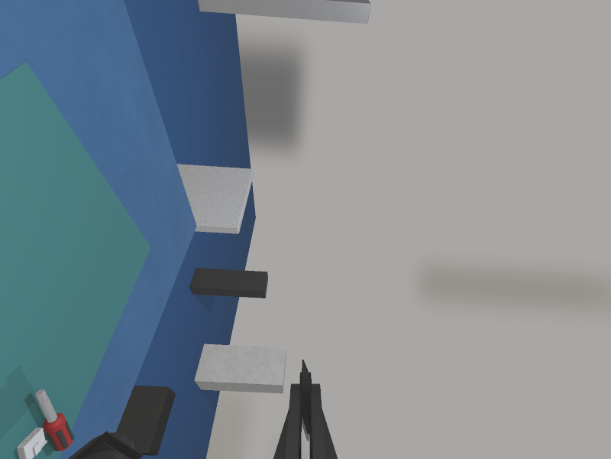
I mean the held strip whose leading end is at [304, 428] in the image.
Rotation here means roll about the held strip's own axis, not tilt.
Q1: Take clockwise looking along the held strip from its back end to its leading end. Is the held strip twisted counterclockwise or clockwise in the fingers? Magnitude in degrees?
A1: Counterclockwise, 17°
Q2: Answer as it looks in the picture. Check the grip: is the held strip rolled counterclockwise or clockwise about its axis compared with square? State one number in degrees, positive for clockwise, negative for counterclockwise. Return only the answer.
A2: -17
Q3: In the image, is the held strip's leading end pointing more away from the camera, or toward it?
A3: Away
